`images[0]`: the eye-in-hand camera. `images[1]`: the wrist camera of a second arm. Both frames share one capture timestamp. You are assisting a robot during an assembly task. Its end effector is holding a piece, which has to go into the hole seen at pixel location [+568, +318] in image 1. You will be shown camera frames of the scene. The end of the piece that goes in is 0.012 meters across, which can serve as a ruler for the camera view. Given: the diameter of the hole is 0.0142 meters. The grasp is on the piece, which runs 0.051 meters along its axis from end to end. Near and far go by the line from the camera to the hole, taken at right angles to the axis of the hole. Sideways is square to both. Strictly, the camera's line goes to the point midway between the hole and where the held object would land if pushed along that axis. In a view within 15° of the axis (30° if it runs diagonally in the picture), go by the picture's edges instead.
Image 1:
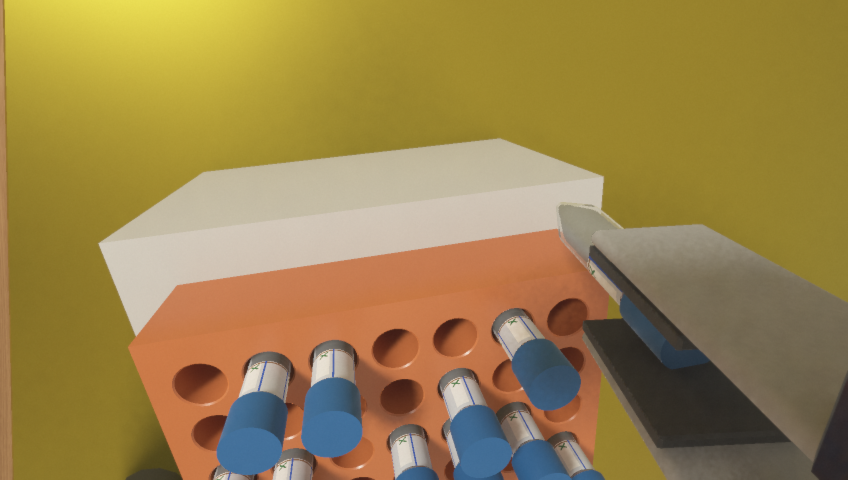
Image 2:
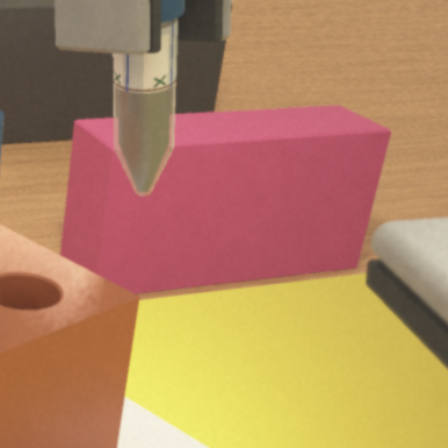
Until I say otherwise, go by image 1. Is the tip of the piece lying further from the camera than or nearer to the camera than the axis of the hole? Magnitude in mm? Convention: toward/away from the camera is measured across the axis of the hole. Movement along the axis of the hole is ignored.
nearer, 35.0 mm
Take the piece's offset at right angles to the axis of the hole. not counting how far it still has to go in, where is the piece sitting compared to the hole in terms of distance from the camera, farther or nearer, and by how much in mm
nearer, 35.0 mm
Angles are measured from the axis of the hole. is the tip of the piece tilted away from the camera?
no
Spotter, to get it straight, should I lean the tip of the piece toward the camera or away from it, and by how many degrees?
Away from the camera, 6.7°
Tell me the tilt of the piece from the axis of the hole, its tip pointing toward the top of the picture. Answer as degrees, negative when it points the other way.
7.5
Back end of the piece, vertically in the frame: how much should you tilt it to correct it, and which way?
7.5°, up
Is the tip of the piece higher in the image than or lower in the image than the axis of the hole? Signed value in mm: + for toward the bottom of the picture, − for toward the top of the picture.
-23.7
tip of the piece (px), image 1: (561, 206)
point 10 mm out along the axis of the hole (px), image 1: (584, 335)
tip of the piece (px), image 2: (143, 192)
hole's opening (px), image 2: (22, 290)
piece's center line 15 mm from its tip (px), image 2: (144, 127)
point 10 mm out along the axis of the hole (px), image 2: (27, 240)
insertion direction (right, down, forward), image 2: [-0.05, 0.89, 0.44]
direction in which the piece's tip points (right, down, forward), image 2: [0.09, 0.84, 0.53]
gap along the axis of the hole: 7.3 mm
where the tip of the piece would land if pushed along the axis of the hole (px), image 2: (138, 224)
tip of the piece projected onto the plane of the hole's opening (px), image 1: (548, 199)
